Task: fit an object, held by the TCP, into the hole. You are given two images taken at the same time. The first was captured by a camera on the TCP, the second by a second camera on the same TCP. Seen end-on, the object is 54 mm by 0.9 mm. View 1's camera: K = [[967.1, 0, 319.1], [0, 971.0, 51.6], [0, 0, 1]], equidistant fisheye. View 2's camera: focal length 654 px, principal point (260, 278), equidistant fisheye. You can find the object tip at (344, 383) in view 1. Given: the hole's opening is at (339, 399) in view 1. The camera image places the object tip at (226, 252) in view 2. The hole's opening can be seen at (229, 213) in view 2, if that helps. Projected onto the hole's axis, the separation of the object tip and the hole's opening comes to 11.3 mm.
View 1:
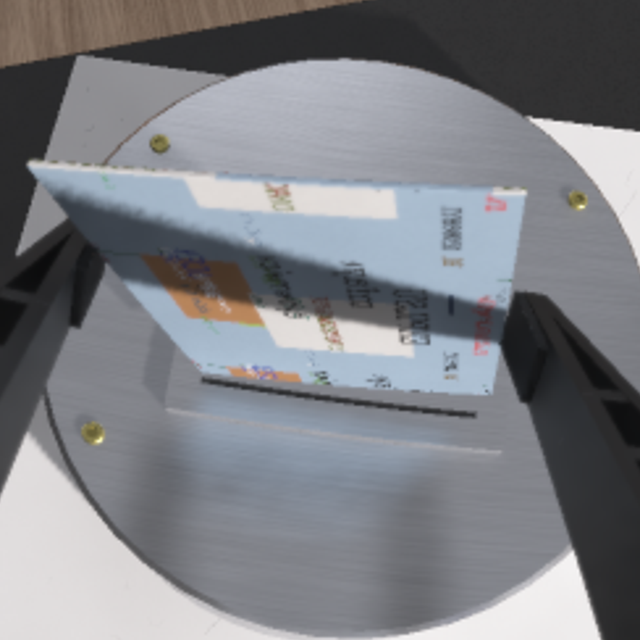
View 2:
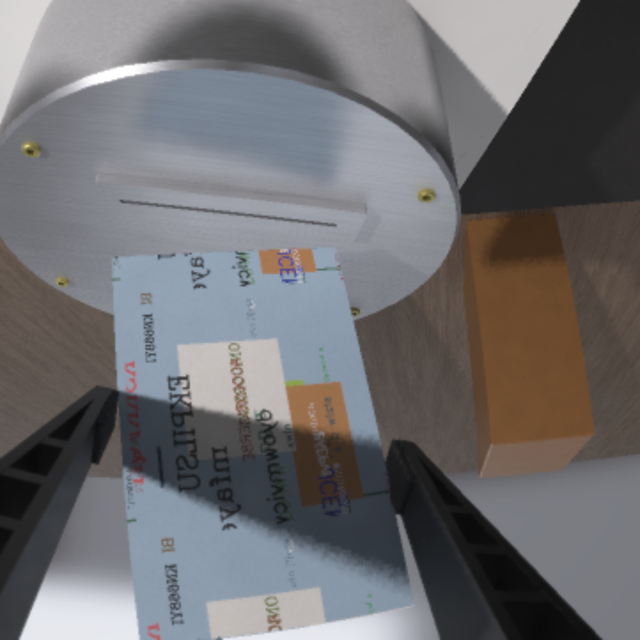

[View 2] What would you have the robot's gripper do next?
Tilt the object's rear end 10 degrees left and 3 degrees to the far side, pivoting on its tip. Then guide it straight in.

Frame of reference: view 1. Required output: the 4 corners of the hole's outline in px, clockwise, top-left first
(207, 377), (471, 411), (470, 417), (206, 383)

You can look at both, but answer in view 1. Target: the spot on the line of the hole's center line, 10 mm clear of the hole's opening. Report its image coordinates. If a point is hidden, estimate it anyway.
(343, 385)

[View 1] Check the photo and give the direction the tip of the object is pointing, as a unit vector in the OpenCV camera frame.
[0.12, 0.55, 0.82]

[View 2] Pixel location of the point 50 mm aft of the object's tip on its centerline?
(255, 456)

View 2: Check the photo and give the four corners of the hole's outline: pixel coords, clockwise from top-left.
(124, 200), (333, 223), (332, 226), (124, 203)

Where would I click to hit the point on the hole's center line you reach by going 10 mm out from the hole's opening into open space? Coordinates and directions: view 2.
(226, 247)

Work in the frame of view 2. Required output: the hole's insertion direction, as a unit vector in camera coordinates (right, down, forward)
[0.04, -0.88, 0.48]

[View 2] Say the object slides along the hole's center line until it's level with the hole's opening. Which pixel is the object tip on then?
(229, 212)

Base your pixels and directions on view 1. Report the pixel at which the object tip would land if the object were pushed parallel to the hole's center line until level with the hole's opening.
(339, 400)
